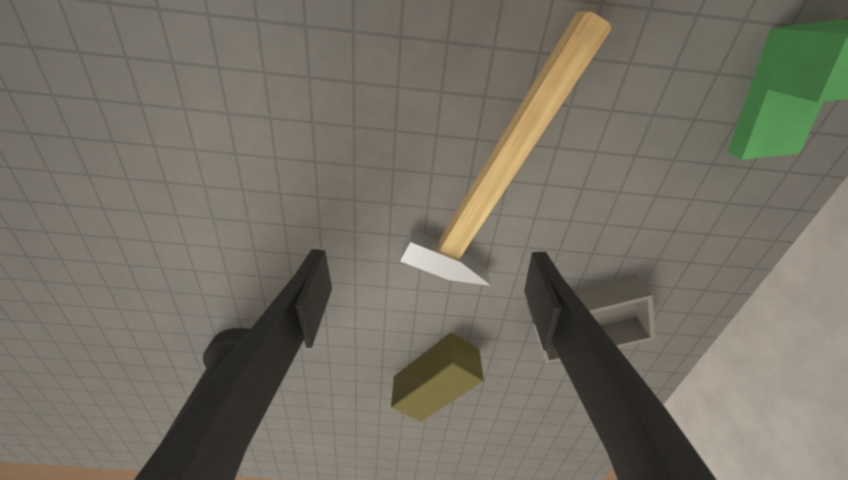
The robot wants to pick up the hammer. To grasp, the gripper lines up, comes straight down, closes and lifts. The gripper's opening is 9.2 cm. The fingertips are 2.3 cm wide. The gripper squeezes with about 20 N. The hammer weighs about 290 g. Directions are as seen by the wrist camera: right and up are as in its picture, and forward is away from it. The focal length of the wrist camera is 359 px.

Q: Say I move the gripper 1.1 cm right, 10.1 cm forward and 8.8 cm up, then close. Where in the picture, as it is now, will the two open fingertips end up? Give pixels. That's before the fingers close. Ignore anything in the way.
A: [379, 140] and [502, 141]

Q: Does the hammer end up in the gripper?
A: No.
